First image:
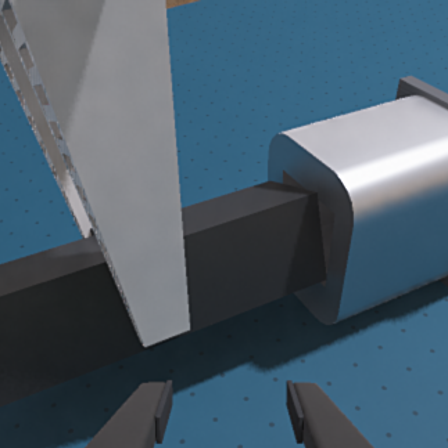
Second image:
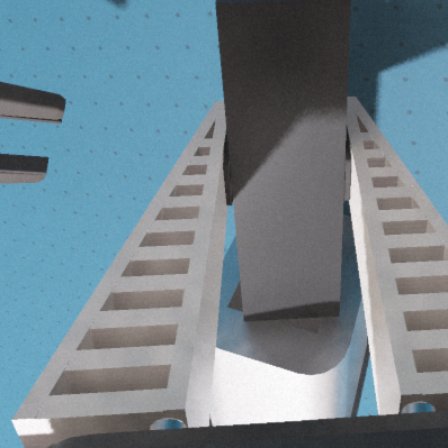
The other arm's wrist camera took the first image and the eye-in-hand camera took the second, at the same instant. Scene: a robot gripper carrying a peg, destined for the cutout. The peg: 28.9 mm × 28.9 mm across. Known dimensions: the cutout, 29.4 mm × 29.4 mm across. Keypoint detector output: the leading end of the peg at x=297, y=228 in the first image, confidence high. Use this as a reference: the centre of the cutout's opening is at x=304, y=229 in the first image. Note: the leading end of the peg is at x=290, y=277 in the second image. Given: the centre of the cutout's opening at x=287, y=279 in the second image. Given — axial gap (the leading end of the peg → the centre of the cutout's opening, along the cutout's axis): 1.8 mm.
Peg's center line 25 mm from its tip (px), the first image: x=231, y=251
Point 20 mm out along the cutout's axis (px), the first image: x=252, y=247
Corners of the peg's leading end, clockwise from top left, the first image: x=270, y=180, x=317, y=192, x=327, y=279, x=282, y=257
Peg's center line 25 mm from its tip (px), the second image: x=289, y=222
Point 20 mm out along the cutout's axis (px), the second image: x=285, y=236
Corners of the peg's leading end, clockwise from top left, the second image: x=248, y=242, x=331, y=238, x=339, y=316, x=243, y=321
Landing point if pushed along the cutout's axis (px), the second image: x=290, y=280
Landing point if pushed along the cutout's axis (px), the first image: x=302, y=227
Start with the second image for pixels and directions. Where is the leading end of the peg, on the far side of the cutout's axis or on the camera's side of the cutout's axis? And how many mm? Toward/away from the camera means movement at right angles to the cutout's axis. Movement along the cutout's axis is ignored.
0 mm
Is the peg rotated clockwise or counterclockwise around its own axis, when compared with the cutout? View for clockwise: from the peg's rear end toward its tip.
Counterclockwise
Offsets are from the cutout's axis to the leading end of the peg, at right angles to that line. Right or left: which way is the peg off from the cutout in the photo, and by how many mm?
Right, 1 mm
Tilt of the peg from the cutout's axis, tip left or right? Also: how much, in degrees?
0°
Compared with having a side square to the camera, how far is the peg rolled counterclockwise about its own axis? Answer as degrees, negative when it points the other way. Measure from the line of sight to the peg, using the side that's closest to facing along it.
0
